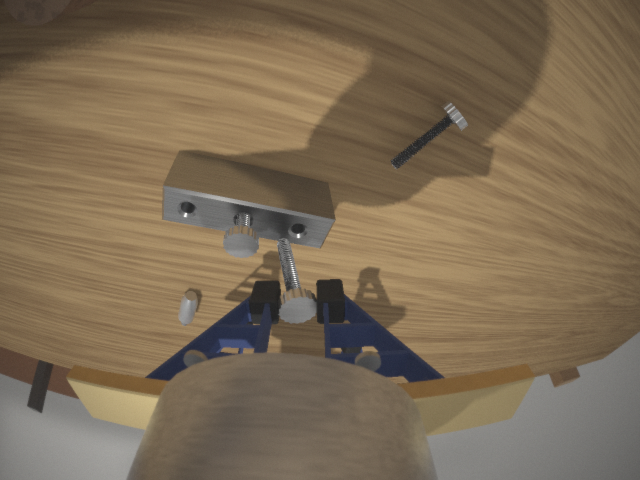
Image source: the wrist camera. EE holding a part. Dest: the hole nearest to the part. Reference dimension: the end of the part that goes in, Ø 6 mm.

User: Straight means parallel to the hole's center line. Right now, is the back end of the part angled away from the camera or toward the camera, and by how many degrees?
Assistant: Toward the camera, 9.1 degrees
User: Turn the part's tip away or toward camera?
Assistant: toward
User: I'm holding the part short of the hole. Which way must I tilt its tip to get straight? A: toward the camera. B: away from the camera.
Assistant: A
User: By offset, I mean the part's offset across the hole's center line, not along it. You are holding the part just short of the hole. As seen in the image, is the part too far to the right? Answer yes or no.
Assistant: No
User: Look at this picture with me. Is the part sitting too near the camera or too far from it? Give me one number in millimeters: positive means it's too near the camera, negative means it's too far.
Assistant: -5 mm
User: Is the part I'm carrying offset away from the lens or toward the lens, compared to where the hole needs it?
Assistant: It's offset away from the lens.
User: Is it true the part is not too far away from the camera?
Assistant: No
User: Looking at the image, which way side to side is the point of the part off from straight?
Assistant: Left
